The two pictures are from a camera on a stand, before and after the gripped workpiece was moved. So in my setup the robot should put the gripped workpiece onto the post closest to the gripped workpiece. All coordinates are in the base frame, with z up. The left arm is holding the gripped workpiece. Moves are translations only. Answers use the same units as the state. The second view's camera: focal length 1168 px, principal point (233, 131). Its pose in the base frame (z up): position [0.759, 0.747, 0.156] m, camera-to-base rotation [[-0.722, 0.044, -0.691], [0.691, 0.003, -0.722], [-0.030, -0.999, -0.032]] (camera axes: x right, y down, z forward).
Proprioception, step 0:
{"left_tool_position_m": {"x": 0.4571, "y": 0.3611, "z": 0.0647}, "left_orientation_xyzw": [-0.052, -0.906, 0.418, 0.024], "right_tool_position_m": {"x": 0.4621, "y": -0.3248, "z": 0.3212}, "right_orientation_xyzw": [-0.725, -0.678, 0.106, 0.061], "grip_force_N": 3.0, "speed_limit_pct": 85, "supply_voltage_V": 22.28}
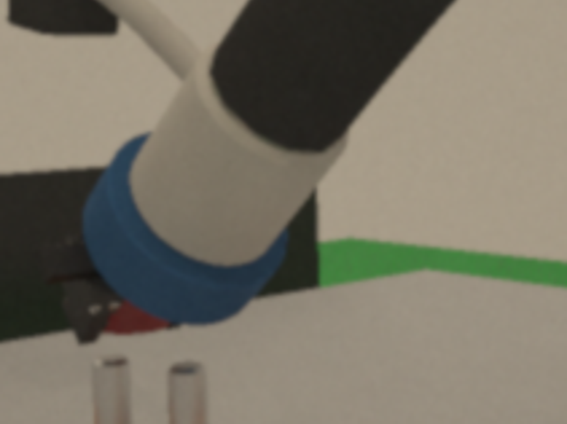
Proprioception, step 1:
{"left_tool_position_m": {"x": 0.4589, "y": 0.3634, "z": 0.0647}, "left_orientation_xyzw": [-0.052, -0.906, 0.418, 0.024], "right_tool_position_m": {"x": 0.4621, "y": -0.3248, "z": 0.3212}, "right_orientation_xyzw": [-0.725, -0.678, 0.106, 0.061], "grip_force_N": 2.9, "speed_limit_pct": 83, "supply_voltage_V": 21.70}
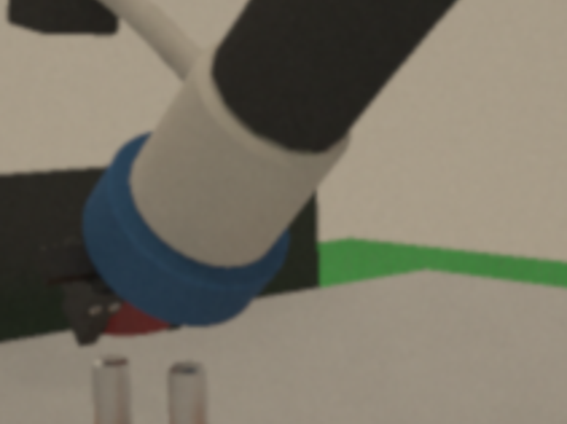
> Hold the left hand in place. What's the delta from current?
{"x": 0.0000, "y": 0.0000, "z": 0.0000}

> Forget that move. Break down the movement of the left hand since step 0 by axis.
{"x": 0.0018, "y": 0.0023, "z": 0.0000}
